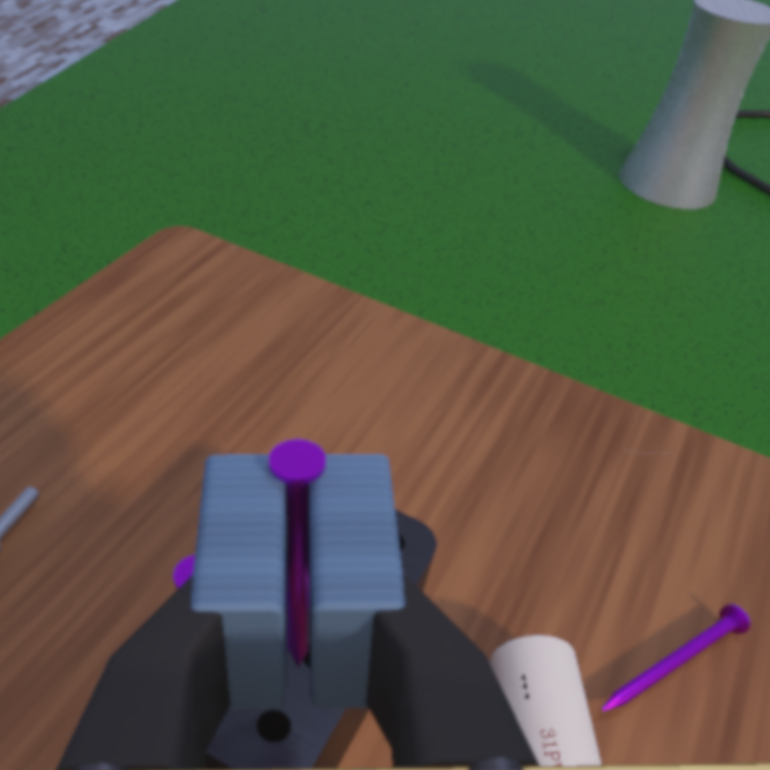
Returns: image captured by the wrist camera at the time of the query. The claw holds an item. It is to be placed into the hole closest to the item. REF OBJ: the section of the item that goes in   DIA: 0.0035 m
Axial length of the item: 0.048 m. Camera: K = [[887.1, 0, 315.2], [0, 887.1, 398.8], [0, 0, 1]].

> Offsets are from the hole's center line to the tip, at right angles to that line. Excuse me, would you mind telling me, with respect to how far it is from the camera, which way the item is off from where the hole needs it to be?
Too far from the camera
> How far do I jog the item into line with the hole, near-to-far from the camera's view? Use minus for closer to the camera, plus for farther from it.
-4 mm
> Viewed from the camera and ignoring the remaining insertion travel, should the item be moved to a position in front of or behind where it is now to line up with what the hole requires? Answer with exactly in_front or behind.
in_front
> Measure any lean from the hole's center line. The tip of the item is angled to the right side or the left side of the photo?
It is angled to the right side.
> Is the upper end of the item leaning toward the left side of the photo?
Yes
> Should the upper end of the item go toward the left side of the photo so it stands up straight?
No
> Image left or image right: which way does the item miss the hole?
Image right
